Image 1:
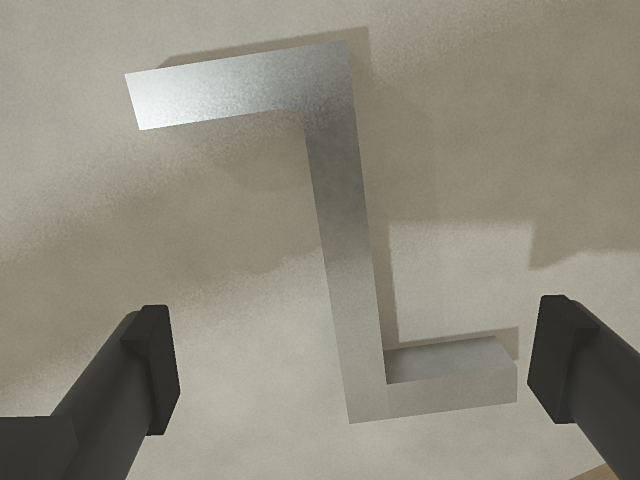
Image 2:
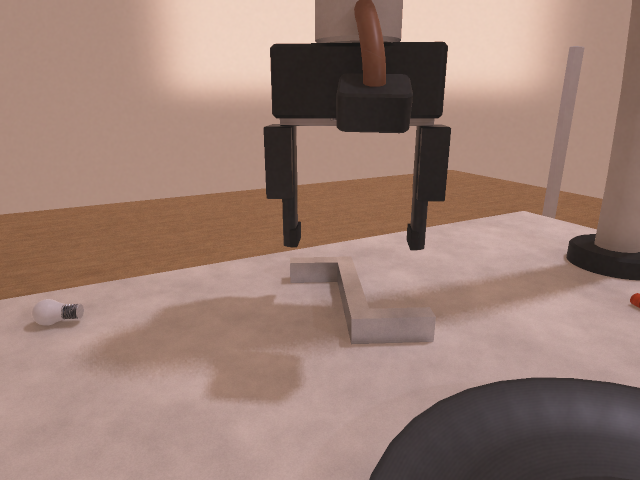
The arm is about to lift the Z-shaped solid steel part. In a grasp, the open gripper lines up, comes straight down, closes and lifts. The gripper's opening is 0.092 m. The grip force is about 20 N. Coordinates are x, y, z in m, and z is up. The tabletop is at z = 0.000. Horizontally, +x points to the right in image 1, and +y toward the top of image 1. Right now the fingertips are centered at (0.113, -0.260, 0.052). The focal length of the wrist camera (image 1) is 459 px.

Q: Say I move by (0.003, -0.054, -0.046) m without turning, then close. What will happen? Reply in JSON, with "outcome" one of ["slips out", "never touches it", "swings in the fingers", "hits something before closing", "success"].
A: {"outcome": "hits something before closing"}

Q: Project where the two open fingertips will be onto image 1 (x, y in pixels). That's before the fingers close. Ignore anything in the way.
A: (230, 403) and (465, 396)

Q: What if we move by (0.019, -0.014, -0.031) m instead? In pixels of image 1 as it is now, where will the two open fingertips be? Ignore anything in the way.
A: (264, 332) and (541, 325)

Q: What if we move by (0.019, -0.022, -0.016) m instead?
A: (260, 380) and (558, 372)
